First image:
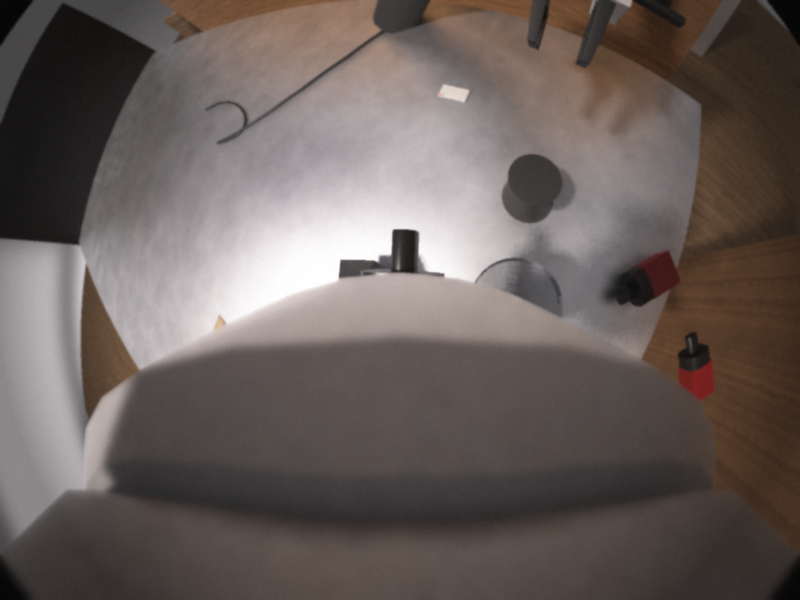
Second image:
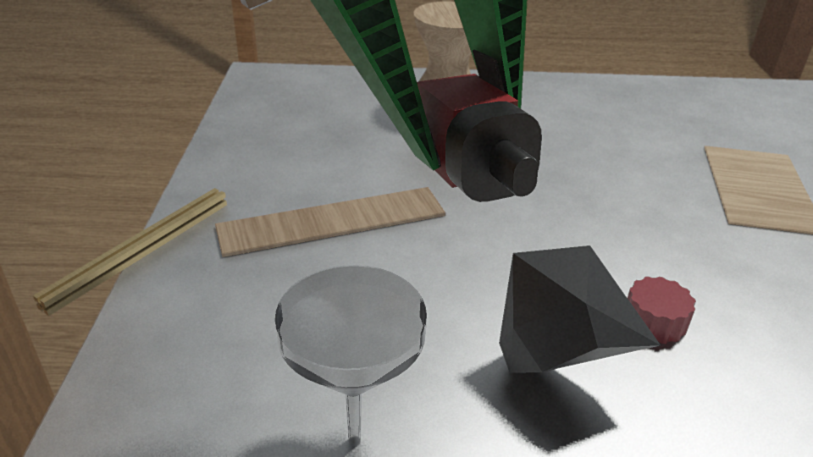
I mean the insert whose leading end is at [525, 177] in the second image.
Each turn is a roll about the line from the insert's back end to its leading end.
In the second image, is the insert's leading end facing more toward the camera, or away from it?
Toward
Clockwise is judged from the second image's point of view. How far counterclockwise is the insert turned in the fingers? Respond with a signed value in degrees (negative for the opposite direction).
-17
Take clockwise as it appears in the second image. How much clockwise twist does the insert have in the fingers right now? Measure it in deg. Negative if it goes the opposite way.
17
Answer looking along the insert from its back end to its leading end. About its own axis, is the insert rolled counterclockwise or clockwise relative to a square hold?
Counterclockwise
